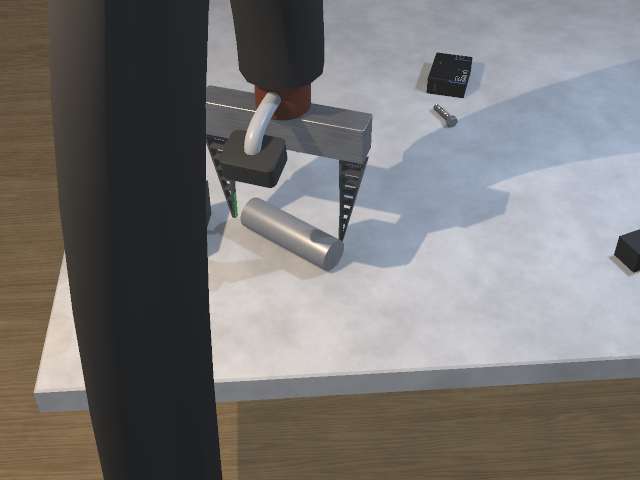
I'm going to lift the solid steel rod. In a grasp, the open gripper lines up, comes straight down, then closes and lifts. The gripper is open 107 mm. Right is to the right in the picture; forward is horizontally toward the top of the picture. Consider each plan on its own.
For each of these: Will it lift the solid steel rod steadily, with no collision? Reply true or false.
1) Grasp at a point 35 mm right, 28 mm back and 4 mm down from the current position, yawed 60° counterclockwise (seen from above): false
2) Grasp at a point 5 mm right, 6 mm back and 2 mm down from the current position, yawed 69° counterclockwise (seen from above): true
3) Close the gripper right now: false
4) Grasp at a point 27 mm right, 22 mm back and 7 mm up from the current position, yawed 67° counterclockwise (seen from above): false
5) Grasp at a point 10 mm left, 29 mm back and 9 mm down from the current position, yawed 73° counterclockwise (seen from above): true
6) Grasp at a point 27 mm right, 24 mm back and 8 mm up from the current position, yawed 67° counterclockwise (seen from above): false
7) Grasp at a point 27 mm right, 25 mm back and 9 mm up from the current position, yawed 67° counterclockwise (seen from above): false
